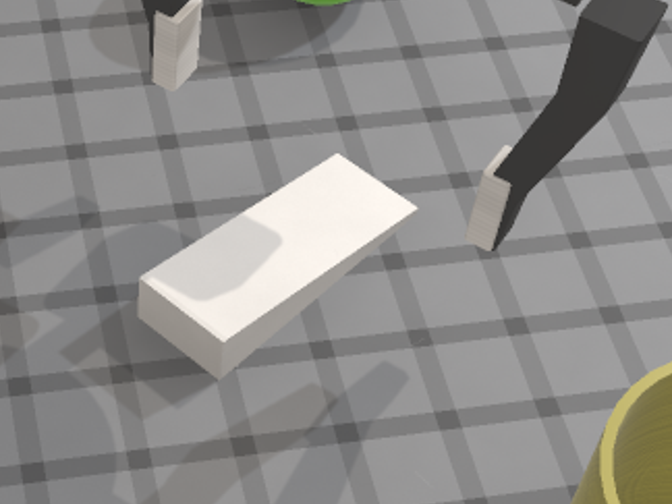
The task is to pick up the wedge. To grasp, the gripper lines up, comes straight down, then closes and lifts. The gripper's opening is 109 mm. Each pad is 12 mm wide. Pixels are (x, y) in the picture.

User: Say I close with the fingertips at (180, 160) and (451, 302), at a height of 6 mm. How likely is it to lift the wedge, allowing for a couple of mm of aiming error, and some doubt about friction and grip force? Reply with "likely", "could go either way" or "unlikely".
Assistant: could go either way
